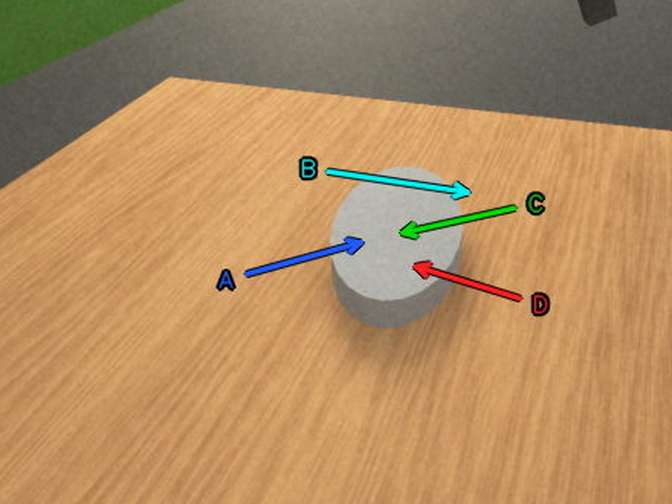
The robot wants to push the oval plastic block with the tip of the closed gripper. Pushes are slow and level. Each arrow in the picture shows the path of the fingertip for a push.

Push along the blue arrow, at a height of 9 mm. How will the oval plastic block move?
It slides along with almost no turn.
